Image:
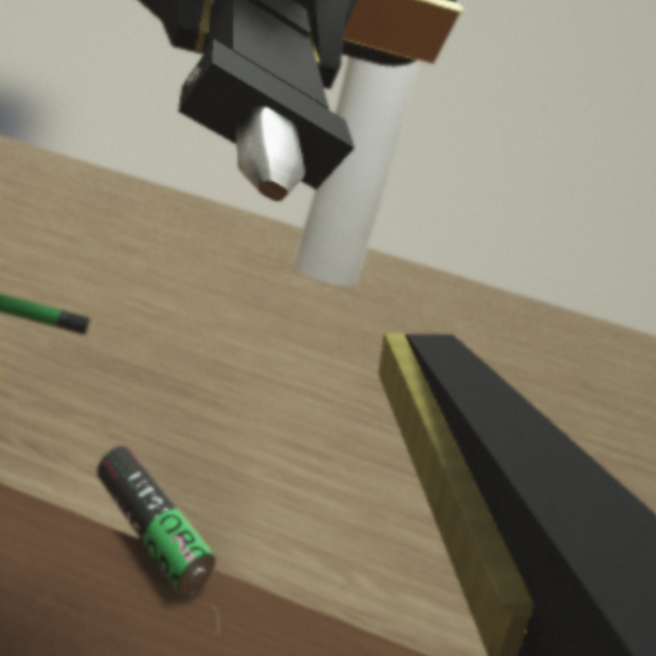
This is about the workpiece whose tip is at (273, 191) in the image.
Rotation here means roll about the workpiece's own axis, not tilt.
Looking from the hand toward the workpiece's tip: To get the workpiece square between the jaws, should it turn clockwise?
yes
